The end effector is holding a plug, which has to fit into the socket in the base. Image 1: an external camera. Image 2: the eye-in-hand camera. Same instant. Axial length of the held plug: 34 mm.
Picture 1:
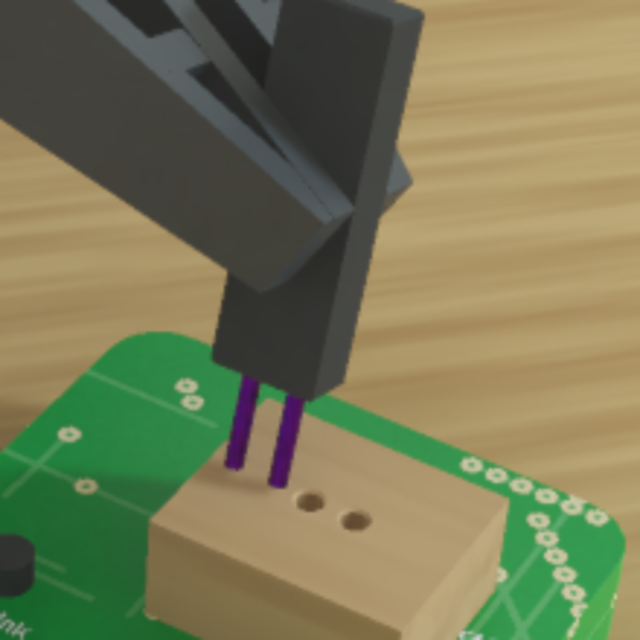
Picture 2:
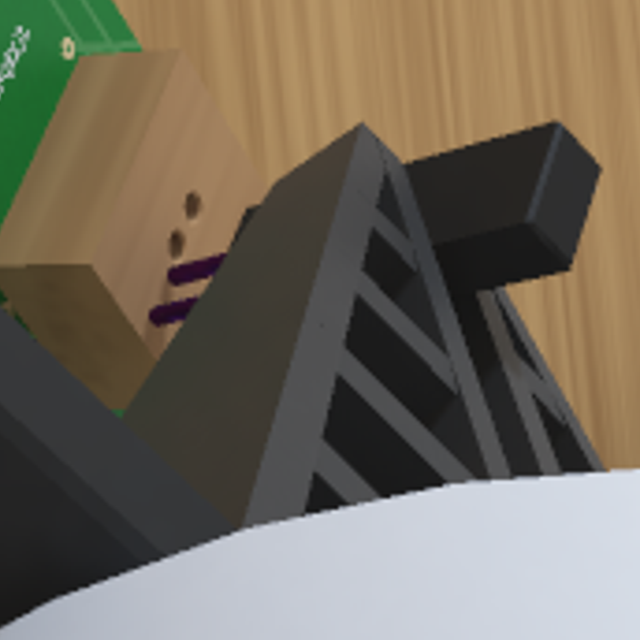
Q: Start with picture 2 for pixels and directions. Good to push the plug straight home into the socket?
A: Not yet. Tilt the plug's rear end 9.7° toward the bottom of the picture and 13.8° further from the camera, pivoting on its tip. Shift the plug 5 mm toward the top of the picture and 4 mm further from the camera. Then guide it straight in.
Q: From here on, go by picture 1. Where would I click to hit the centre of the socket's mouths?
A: [331, 509]
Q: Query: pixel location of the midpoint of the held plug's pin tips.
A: [255, 475]
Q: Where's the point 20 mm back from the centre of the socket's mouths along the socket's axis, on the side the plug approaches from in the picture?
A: [355, 275]
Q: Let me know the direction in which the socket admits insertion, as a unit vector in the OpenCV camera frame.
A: [-0.11, 0.75, 0.65]
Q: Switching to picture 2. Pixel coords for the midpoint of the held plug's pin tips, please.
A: [165, 296]
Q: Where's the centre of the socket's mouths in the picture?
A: [185, 226]
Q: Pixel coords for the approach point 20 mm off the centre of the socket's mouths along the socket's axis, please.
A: [447, 219]
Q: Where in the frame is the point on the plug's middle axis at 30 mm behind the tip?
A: [508, 208]
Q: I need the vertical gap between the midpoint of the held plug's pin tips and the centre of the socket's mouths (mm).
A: 0 mm
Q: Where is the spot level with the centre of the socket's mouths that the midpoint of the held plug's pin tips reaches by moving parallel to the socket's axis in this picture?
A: [160, 296]
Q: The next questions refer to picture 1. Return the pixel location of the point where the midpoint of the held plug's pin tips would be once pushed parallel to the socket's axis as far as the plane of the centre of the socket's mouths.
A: [255, 479]
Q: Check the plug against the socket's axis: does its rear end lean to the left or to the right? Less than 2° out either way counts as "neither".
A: right
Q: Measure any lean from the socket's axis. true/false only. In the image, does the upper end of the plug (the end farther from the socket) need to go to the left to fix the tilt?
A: true
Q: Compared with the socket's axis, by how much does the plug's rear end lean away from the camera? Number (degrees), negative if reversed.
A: 15.6
